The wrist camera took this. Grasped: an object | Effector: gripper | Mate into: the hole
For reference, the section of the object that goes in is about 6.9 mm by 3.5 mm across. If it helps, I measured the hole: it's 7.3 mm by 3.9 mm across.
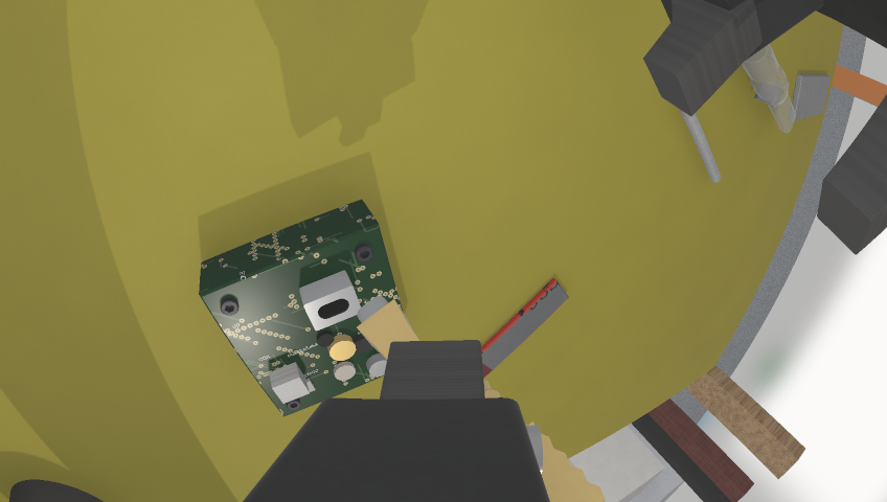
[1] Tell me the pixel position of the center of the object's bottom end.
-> (370, 307)

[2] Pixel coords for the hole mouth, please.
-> (333, 308)

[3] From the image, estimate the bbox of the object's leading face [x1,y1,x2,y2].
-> [356, 295, 385, 319]

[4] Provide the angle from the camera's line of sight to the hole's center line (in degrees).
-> 40 deg

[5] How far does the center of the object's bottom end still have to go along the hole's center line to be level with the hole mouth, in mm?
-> 9.7 mm

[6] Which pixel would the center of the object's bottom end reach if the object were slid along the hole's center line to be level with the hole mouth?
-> (358, 281)

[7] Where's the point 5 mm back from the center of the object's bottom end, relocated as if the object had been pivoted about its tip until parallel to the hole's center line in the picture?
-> (378, 322)

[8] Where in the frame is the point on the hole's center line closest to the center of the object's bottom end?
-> (344, 336)

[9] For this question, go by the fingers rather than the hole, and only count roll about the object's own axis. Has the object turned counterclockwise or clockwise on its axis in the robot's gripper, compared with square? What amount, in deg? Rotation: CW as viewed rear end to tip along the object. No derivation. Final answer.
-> counterclockwise, 18 deg

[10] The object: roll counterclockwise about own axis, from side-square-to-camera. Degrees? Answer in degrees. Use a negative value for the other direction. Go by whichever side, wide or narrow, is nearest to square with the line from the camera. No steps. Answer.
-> 0

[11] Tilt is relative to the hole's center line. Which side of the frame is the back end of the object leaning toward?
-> Right

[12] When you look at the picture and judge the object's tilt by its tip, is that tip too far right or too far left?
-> The tip is too far left.

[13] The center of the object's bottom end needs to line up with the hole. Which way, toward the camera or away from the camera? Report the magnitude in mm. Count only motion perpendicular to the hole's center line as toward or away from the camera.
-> away, 4.4 mm

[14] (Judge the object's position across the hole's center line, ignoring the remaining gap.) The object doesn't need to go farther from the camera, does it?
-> Yes, it does.

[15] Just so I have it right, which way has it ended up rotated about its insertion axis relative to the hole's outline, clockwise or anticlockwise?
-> Anticlockwise

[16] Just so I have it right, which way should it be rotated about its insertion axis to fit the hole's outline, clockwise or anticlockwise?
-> Clockwise
